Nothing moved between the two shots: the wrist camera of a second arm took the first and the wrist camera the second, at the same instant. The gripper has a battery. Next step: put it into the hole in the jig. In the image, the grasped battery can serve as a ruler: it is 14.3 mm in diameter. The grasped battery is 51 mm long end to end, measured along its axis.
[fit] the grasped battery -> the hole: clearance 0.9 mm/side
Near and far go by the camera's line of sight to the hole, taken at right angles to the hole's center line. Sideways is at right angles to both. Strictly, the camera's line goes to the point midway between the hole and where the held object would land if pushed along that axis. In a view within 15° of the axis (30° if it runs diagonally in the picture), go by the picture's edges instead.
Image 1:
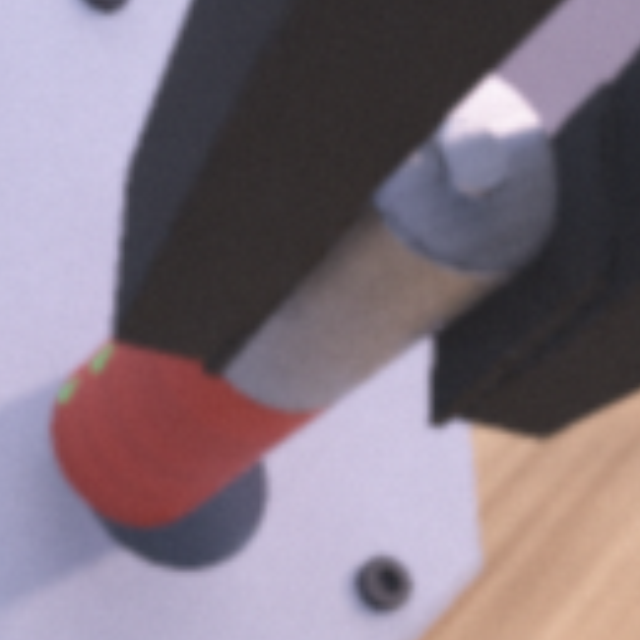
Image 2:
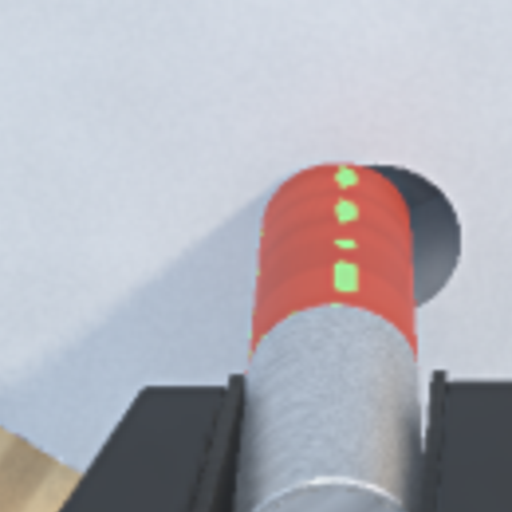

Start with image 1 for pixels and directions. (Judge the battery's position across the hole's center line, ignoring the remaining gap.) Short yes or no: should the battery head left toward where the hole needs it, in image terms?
No
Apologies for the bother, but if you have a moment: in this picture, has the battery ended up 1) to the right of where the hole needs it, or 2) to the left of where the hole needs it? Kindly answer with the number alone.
2
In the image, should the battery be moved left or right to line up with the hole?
Right
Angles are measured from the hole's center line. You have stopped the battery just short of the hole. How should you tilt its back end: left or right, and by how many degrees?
Left, 4°
